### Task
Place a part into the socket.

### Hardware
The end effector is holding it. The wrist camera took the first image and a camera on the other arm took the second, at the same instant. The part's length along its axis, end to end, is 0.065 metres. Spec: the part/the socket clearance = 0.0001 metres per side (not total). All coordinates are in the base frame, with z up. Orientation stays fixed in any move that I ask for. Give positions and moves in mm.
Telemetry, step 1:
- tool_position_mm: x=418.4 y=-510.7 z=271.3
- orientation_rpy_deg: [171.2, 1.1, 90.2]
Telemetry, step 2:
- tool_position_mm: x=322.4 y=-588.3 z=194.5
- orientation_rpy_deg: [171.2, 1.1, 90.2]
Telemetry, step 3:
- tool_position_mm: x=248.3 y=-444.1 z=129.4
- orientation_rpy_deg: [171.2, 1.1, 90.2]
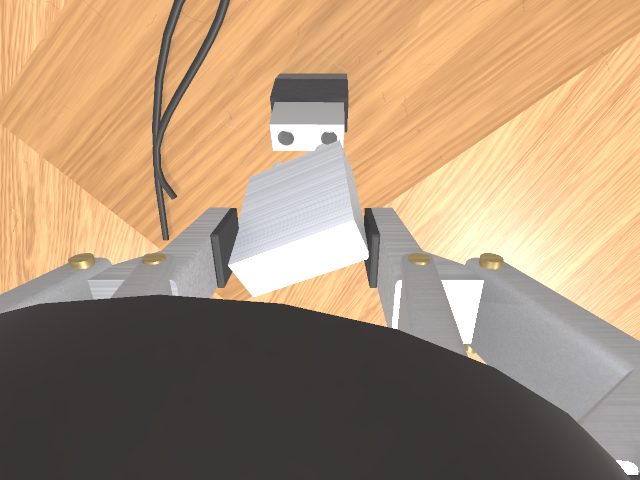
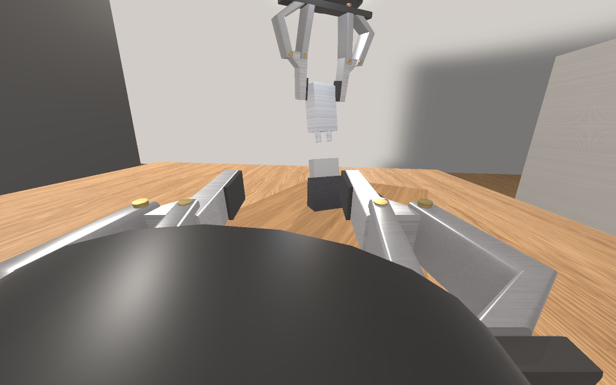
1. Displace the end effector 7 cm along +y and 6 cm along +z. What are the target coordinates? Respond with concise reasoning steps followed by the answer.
Now at x=248.3 y=-444.1 z=129.4
Move by x=0.0 y=70.0 z=60.0
x: 248.3 + 0.0 = 248.3
y: -444.1 + 70.0 = -374.1
z: 129.4 + 60.0 = 189.4
Final answer: x=248.3 y=-374.1 z=189.4
